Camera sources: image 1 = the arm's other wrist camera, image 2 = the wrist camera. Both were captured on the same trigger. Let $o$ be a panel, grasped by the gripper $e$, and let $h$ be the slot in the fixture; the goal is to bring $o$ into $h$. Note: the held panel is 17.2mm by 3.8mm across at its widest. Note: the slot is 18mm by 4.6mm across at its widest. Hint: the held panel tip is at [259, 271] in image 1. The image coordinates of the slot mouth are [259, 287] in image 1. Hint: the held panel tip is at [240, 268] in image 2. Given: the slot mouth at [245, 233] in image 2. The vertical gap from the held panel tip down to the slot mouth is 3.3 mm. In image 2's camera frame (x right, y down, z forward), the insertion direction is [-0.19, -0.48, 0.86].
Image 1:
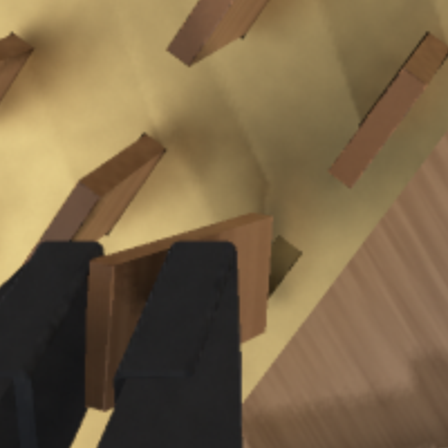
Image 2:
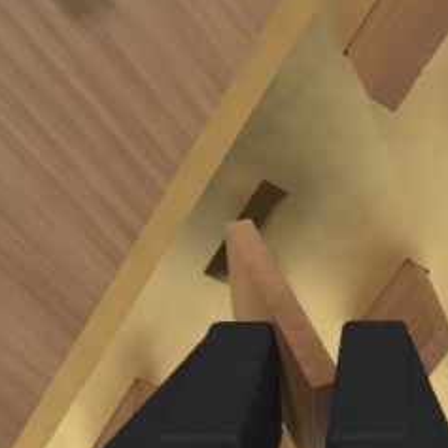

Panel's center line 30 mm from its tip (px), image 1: [128, 323]
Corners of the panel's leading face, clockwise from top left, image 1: [252, 212], [273, 215], [266, 331], [244, 326]
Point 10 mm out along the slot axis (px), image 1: [237, 316]
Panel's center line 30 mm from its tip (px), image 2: [310, 402]
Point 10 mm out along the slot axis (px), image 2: [247, 263]
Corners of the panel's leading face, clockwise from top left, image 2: [224, 222], [249, 217], [256, 309], [232, 315]
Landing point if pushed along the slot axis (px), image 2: [240, 258]
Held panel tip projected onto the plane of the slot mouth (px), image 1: [265, 262]

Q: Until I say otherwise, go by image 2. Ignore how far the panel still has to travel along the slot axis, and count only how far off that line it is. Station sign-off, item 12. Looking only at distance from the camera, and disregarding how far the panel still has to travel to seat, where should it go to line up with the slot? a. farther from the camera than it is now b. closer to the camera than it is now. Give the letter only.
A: b

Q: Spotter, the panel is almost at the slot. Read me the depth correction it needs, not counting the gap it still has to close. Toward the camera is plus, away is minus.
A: +4.1 mm

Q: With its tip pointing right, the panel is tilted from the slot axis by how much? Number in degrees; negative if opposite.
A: -16

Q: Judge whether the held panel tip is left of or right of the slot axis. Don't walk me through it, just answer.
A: Left

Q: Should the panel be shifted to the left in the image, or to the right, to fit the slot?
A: It should be shifted to the right.

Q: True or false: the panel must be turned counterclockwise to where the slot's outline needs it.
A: False

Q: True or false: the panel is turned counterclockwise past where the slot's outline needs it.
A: True

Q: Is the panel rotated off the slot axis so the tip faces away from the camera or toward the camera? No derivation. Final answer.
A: Toward

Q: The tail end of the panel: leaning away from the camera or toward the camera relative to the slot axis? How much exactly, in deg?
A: Away, 9 degrees

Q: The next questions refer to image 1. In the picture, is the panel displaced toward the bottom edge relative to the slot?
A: No

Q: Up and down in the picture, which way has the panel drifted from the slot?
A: Up
